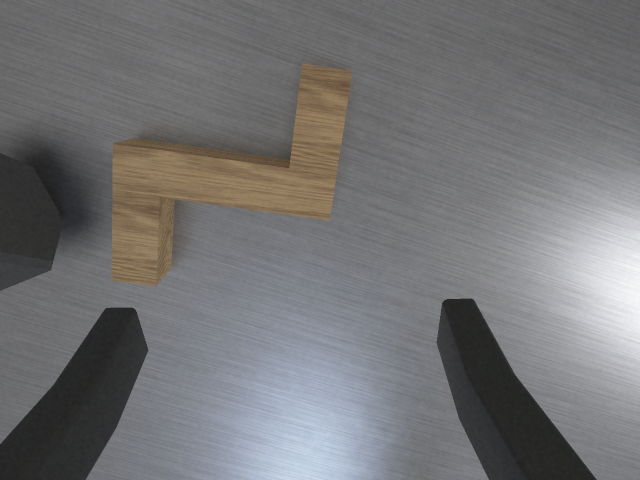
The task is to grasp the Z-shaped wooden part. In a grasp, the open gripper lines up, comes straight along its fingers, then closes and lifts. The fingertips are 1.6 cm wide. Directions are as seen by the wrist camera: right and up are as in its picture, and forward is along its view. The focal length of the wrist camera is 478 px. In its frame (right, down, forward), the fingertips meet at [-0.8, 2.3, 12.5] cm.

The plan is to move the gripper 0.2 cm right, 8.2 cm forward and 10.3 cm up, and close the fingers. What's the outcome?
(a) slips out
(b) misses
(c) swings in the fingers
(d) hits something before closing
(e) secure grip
e

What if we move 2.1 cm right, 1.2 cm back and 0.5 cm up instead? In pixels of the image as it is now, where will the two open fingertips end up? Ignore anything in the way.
[213, 317] and [542, 309]

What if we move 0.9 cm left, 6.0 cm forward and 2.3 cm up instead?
[177, 243] and [377, 238]

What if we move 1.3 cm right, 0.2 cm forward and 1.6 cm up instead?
[193, 267] and [485, 260]

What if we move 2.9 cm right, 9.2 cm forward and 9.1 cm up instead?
[280, 92] and [451, 87]

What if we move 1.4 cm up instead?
[142, 279] and [439, 271]

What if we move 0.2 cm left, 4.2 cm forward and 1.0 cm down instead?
[182, 336] and [403, 331]

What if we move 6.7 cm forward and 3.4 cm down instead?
[204, 384] and [397, 380]

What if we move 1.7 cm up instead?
[142, 266] and [439, 258]
